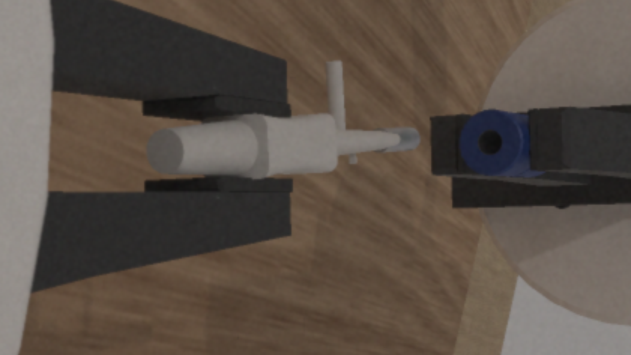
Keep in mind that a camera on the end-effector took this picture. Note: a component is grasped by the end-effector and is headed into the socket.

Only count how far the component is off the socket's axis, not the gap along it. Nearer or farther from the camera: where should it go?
nearer
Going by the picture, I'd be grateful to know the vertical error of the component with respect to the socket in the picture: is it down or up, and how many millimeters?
Down, 0.8 mm
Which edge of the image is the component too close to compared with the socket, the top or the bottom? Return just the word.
bottom
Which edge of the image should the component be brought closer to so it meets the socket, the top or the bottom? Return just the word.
top
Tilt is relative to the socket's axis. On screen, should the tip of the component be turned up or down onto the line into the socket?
down
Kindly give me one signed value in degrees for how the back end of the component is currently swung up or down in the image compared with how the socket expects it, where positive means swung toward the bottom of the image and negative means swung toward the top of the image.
+3°
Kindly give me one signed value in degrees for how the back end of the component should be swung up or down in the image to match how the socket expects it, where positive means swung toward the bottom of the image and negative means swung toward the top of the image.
-3°
